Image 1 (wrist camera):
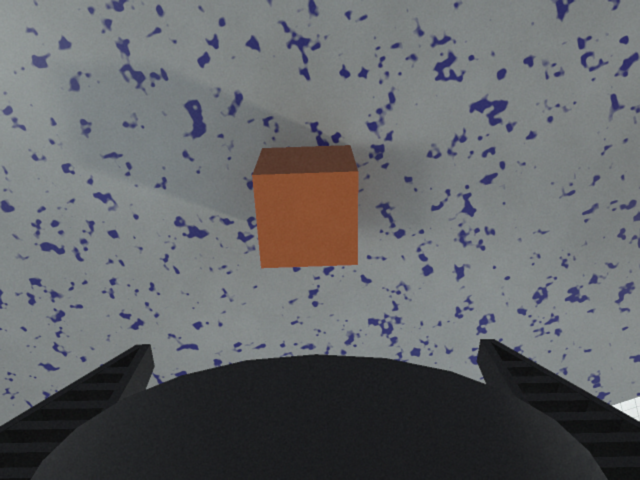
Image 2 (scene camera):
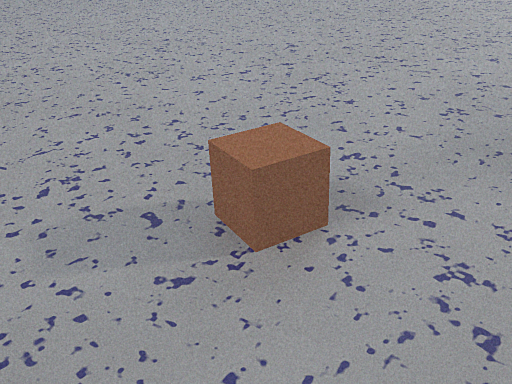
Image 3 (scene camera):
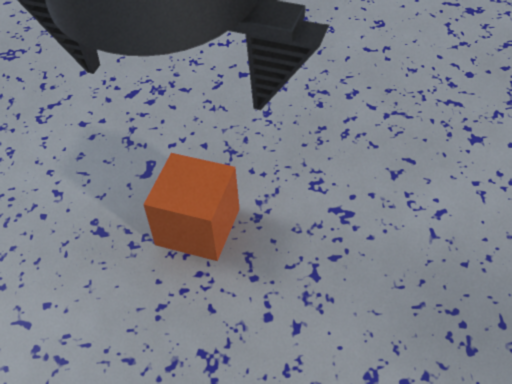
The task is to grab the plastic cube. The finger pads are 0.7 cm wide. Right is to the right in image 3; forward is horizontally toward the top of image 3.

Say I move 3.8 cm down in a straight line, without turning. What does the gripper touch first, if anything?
Nothing
